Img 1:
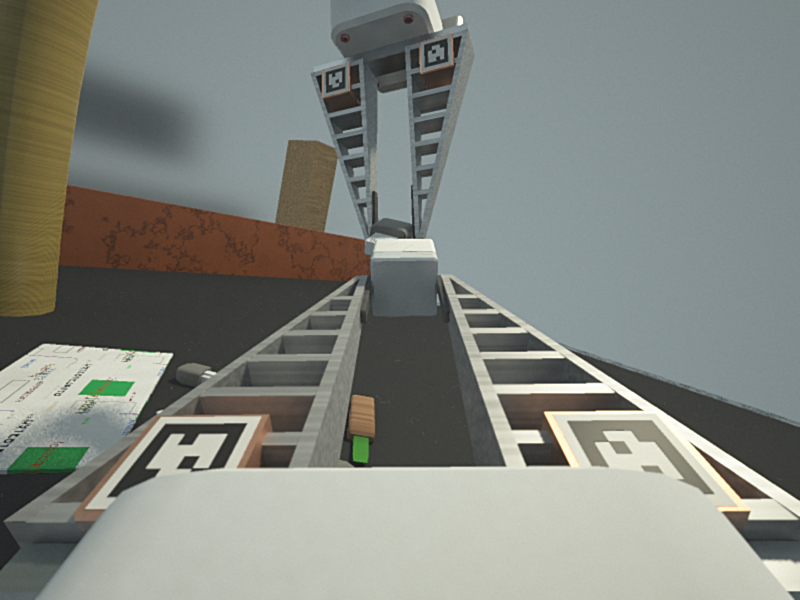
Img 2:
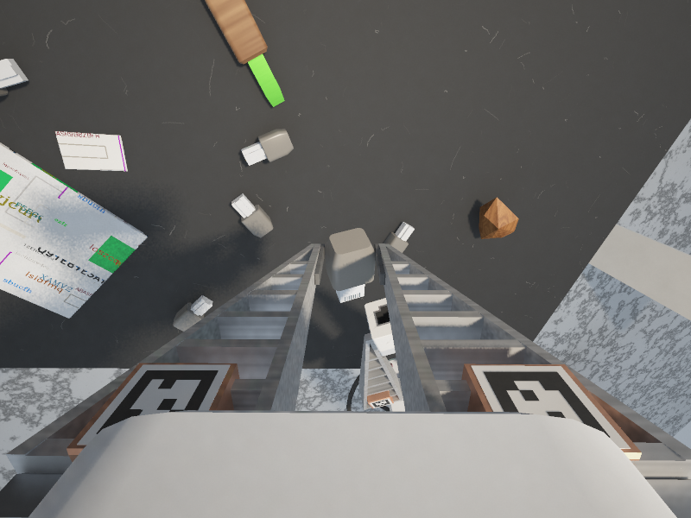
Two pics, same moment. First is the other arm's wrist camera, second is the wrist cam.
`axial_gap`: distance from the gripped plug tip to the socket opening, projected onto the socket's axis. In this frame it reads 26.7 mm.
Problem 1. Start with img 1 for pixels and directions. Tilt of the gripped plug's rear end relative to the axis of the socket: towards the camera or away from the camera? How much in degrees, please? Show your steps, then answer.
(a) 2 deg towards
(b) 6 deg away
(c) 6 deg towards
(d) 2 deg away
Tip at [376, 250]
30 mm back along its center line: [395, 233]
If it were straight, that would be at [379, 233]
The difference has a component of 2.0 px towards the camera
At about 1.85 px/mm, that's 2.0 / 1.85 = 1.1 mm
Its rear end leans asin(1.1 / 30) = 2° that way, so its tip points away from the camera
=> a

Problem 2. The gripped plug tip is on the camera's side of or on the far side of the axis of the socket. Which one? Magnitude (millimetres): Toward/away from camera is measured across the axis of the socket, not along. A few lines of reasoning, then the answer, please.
Img 1: tip at [376, 250], socket at [404, 265]
Img 2: tip at [349, 294], socket at [387, 315]
Let g be the gap along the axis, d the offset away from img 1's camera, and s the offset to the right in img 1
s ≈ -12.5 mm
In img 1 it looks 7.4 mm out along the axis: 0.33 g - 0.94 d - 0.12 s = 7.4
In img 2 it looks 15.5 mm out along the axis: 0.48 g + 0.88 d + 0.01 s = 15.5
Solving: g = 26.8 mm, d = 3.1 mm
=> 3.1 mm to the far side

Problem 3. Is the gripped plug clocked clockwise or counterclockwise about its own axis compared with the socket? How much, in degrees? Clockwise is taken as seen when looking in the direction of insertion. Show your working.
Across its tip, its midline runs from [364, 247] to [388, 252]
Matched to the socket, that would run from [364, 249] to [388, 250]
So it's rolled about 10° counterclockwise
=> 10 deg counterclockwise

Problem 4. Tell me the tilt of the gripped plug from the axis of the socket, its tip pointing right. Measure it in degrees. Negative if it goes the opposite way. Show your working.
Tip at [376, 250]
30 mm back along its center line: [395, 233]
If it were straight, that would be at [379, 233]
The difference has a component of 15.7 px right
At about 1.89 px/mm, that's 15.7 / 1.89 = 8.3 mm
Its rear end leans asin(8.3 / 30) = 16° that way, so its tip points left
=> -16

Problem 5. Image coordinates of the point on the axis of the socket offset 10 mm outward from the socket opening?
[404, 257]

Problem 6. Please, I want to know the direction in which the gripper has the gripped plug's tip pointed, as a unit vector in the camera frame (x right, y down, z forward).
[-0.29, 0.40, -0.87]

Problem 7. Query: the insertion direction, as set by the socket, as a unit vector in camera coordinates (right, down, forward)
[-0.01, 0.41, -0.91]

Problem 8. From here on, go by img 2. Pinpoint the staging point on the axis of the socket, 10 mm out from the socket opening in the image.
[384, 306]

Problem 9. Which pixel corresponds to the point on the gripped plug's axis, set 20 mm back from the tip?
[349, 267]

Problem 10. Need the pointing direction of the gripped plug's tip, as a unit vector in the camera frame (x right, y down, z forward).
[0.01, 0.65, 0.76]

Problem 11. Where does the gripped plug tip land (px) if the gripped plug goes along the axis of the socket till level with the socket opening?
[363, 319]

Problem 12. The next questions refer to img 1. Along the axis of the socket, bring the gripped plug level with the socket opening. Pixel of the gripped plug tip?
[371, 269]

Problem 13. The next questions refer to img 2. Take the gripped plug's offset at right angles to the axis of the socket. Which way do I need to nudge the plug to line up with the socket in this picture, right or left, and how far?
Right, 12.3 mm
